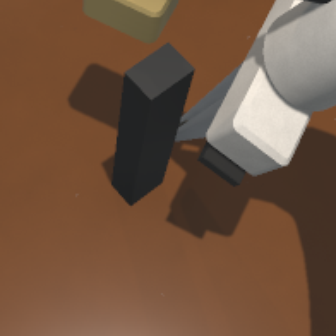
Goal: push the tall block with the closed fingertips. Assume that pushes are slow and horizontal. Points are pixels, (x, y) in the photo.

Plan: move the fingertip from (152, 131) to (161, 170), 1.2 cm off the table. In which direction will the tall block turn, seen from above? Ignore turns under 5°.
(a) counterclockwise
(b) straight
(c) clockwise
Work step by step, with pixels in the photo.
In the photo, it goes mostly down.
The center of mass is at (146, 136). Projected to the push's height, it's at (138, 175).
The push's line passes right of the center of mass.
Pushing down, right of the center of mass, turns it clockwise.
Answer: c
